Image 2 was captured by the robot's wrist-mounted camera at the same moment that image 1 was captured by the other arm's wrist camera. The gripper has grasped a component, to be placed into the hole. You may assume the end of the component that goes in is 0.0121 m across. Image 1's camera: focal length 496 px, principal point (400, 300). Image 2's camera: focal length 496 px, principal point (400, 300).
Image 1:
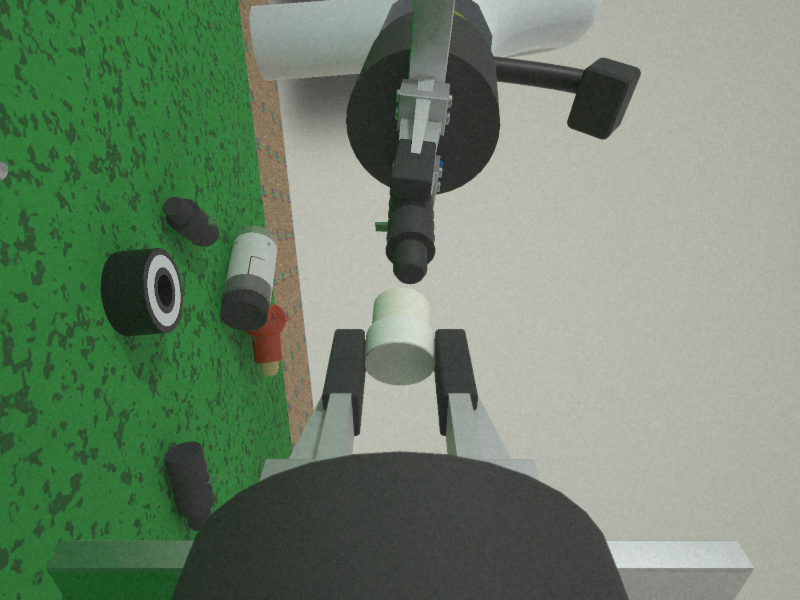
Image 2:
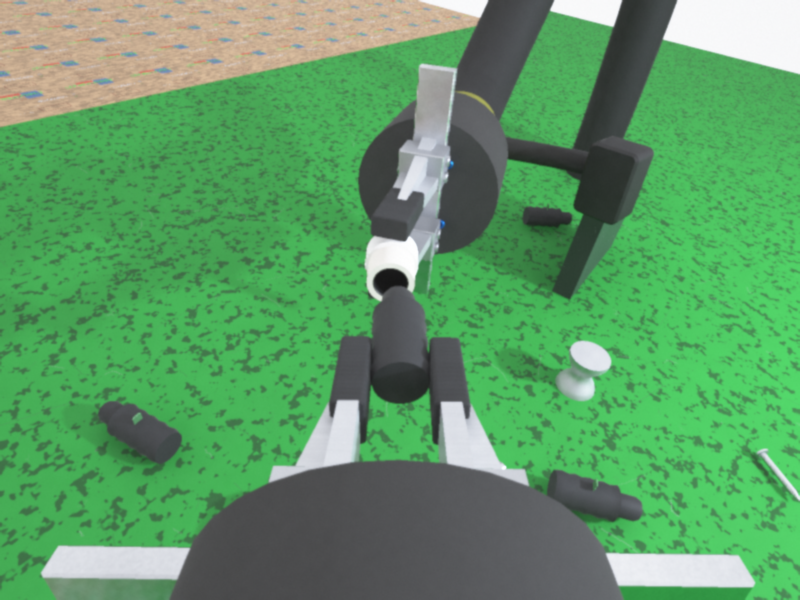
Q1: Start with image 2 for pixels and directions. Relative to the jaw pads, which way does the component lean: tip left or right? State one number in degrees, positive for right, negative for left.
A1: -1.6

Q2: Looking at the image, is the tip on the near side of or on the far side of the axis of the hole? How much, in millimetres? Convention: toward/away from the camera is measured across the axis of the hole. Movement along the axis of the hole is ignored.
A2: near side, 2.6 mm

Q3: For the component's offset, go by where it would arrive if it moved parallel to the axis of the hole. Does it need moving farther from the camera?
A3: Yes.

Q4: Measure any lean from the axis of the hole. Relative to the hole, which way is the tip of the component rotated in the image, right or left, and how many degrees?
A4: Left, 1.6 degrees

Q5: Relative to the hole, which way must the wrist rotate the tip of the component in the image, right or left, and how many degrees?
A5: Right, 1.6 degrees
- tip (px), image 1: (409, 274)
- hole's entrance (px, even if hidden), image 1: (401, 307)
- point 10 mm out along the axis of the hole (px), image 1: (401, 286)
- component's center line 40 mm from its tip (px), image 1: (411, 205)
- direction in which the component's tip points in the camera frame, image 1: [-0.03, 0.73, -0.68]
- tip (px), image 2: (398, 297)
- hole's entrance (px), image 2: (390, 283)
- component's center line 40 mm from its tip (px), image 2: (400, 374)
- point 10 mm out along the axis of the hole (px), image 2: (390, 298)
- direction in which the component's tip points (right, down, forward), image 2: [-0.02, -0.57, 0.82]
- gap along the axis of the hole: 13.3 mm
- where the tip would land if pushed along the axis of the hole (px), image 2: (398, 277)
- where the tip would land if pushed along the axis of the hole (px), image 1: (409, 301)
